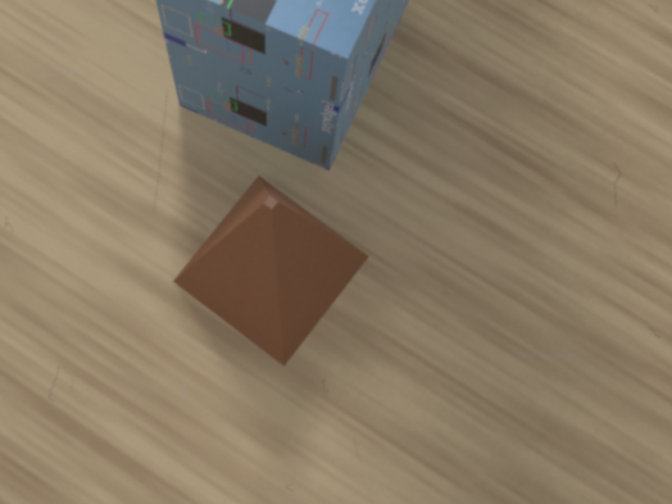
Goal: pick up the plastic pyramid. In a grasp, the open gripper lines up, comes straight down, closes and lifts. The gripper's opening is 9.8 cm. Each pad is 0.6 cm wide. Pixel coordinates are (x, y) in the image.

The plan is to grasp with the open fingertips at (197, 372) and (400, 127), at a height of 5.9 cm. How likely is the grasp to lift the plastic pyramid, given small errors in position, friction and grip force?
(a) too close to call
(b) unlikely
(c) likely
a
